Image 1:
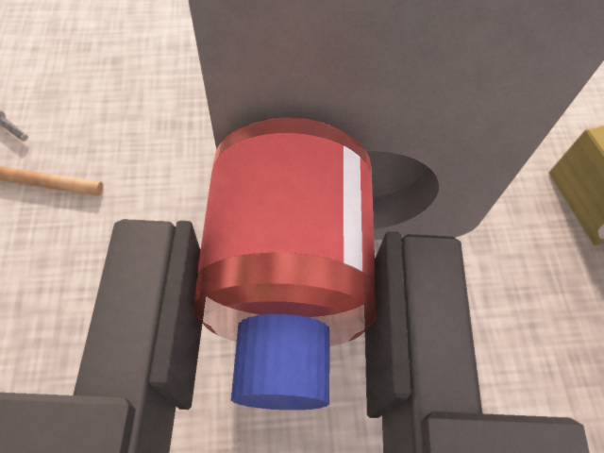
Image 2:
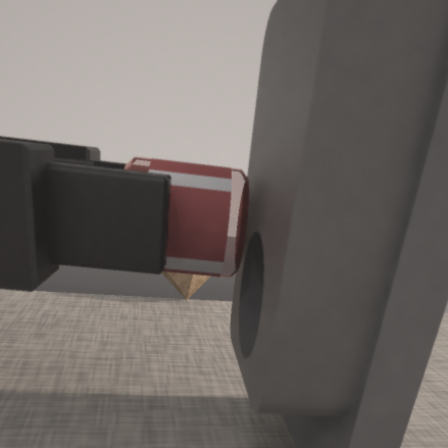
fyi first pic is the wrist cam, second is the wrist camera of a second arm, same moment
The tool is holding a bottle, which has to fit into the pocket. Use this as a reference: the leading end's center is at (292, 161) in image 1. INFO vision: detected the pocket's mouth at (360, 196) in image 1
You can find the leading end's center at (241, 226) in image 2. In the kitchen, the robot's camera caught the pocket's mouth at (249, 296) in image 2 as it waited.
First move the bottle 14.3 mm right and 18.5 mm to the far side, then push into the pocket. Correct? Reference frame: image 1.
No. Tilt the bottle's tail end 2° right, pivoting on its leading end. Then make that move, and push it straight in.

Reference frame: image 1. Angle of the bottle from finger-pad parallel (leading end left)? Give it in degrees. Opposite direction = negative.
0
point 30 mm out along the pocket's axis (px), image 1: (369, 321)
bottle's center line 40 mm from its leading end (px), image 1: (282, 363)
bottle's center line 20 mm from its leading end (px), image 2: (174, 218)
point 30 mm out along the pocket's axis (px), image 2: (142, 288)
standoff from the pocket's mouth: 2.3 mm
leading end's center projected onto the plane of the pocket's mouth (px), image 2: (248, 226)
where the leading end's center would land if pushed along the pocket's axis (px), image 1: (292, 152)

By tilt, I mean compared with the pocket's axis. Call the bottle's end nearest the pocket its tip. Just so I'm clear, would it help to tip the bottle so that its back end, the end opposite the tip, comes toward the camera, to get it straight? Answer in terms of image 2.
Yes

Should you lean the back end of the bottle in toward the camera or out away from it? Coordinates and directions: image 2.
toward
